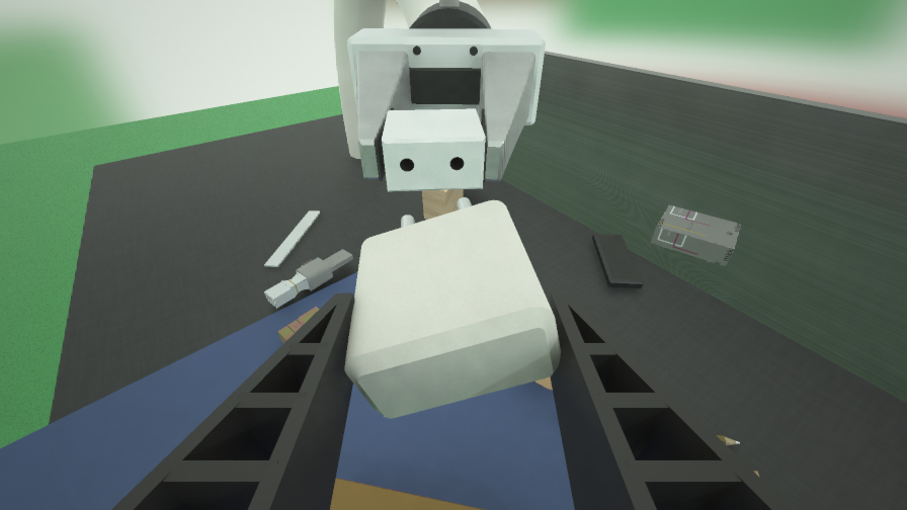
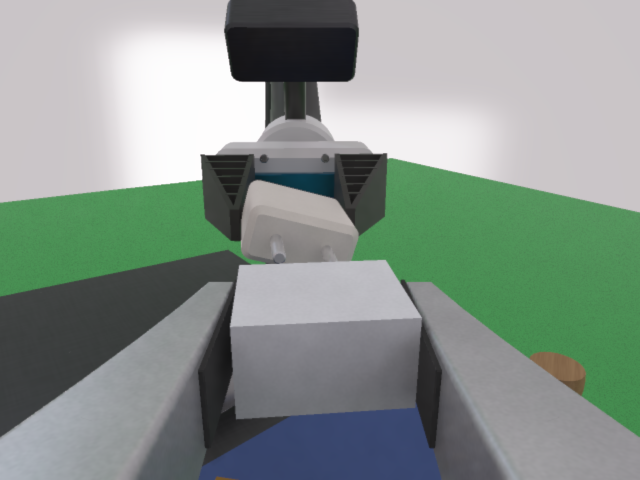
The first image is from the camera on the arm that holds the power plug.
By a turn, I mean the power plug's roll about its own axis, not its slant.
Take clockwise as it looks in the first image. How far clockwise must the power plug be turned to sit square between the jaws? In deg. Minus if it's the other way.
16

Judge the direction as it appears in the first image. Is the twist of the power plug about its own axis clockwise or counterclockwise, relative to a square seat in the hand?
Counterclockwise
